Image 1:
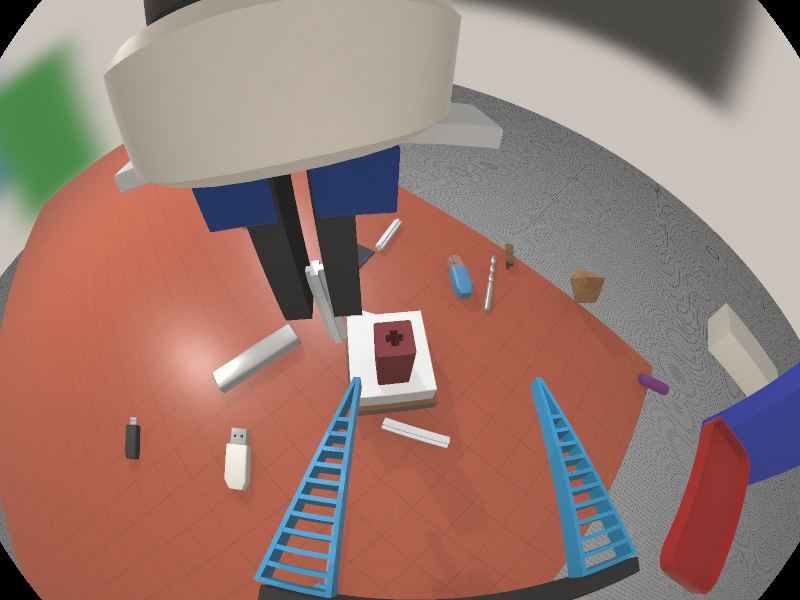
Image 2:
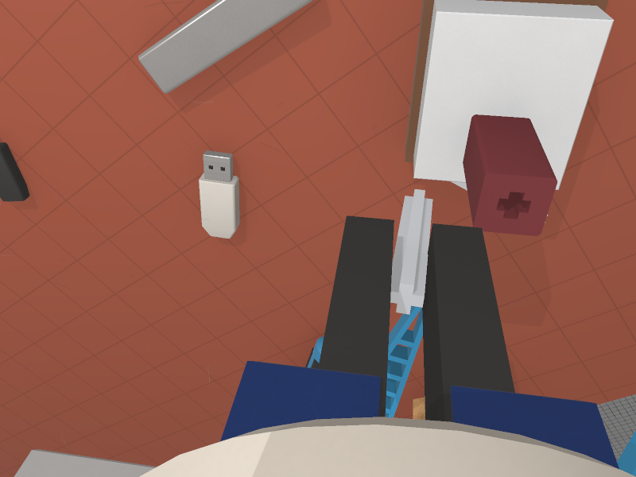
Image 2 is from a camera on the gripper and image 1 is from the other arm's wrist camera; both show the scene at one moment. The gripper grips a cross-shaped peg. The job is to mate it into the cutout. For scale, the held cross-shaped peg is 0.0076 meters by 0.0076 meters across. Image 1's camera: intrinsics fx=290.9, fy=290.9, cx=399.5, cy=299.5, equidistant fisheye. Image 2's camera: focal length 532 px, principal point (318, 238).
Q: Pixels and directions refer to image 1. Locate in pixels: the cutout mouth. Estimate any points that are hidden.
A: (394, 338)

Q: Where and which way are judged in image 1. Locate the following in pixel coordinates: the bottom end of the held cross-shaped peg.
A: (338, 336)

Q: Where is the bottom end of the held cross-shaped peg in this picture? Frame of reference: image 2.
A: (418, 202)

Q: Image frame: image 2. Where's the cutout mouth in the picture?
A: (513, 205)

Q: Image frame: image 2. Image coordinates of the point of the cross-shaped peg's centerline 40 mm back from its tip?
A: (406, 285)

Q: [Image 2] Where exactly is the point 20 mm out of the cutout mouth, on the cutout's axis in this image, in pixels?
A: (525, 248)

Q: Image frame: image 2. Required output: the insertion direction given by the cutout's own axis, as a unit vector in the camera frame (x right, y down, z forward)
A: [0.14, -0.58, 0.80]

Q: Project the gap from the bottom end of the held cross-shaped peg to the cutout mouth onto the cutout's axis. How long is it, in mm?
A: 4 mm

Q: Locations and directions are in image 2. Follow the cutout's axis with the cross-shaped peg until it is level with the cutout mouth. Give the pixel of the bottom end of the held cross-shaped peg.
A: (418, 194)

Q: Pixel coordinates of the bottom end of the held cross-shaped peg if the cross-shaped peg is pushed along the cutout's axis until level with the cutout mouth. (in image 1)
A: (339, 340)

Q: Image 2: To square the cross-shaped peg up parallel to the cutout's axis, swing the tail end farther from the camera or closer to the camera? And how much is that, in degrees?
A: farther, 6°

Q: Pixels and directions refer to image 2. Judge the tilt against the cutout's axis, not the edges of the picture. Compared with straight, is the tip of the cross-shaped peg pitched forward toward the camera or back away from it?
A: The tip is pitched back away from the camera.

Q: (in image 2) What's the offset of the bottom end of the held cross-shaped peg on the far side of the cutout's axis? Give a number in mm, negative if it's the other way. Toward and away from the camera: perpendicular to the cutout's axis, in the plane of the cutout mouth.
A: -9

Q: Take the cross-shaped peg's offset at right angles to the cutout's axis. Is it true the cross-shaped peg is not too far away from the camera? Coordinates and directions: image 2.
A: Yes

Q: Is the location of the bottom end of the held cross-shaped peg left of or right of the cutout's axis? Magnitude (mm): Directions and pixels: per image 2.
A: left, 25 mm

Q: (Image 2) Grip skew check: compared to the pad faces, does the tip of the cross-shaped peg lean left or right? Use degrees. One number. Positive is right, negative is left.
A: 5

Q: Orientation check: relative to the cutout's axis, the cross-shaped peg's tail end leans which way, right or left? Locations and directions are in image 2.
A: left

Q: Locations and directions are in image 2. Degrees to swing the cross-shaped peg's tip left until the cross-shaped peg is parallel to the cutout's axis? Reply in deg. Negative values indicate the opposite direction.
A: 3
